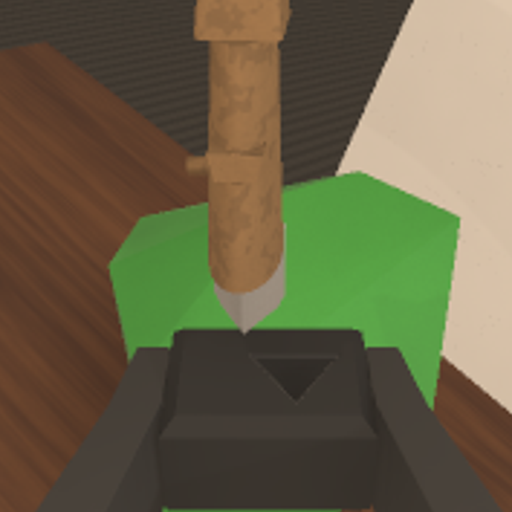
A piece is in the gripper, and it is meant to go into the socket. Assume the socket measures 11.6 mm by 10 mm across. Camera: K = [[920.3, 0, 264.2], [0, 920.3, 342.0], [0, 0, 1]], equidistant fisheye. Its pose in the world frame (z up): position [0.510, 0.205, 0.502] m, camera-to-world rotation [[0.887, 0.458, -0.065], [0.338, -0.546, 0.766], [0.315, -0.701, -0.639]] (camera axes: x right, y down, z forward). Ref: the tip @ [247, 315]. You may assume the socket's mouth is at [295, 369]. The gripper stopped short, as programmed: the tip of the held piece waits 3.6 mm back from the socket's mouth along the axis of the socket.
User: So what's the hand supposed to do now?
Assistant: Turn the piece 6° counterclockwise, as seen from its back end. Shift the piece 7.1 mm right and 8.8 mm closer to the camera. Then push it straight in.
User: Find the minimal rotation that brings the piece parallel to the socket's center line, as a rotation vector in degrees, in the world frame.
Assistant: [0, 0, 0]
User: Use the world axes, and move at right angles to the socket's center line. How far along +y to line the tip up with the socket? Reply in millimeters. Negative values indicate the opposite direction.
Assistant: -5.9
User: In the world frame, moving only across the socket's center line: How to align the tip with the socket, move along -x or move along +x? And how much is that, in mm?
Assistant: +x, 9.0 mm
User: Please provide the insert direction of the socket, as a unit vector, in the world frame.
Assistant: [0.34, 0.00, -0.94]
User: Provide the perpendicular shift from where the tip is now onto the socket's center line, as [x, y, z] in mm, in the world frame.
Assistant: [9.0, -5.9, 3.2]
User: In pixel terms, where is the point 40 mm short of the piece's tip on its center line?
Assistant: [244, 57]
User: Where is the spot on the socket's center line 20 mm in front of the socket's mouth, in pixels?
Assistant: [297, 249]
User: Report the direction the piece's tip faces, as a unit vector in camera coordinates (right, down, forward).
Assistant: [0.00, 0.81, 0.58]
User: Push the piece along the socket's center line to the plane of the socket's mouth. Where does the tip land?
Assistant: [247, 334]
